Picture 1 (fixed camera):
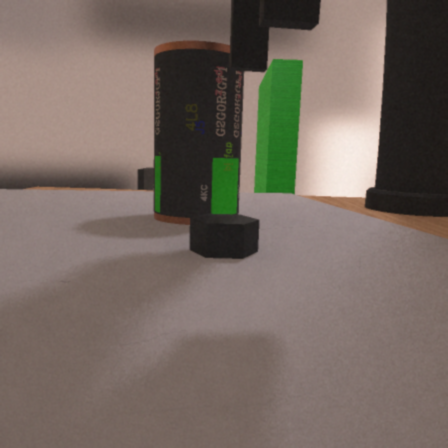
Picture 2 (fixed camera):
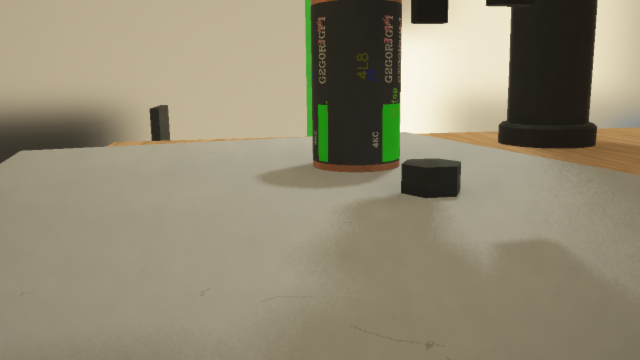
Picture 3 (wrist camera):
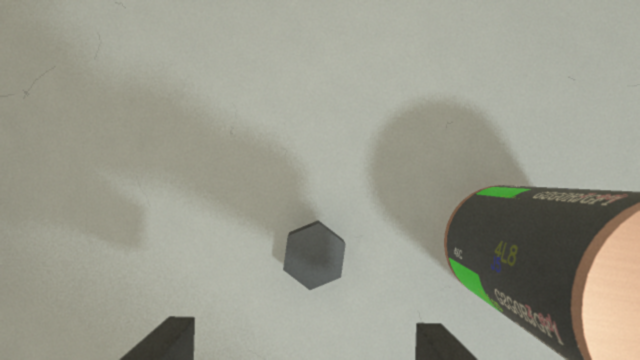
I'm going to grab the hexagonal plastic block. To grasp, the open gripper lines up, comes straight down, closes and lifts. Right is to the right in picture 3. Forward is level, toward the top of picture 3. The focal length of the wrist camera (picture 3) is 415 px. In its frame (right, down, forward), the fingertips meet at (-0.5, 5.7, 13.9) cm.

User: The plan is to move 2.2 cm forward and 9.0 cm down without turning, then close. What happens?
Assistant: It's held firmly, and lifts cleanly.

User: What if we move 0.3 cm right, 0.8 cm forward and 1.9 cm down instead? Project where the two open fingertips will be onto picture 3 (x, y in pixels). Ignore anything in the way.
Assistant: (217, 305) and (411, 310)

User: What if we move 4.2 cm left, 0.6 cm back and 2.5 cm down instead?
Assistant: (103, 339) and (292, 343)

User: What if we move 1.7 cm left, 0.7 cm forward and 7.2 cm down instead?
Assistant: (201, 275) and (346, 279)

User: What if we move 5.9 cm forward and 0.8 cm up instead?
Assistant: (186, 169) and (421, 177)
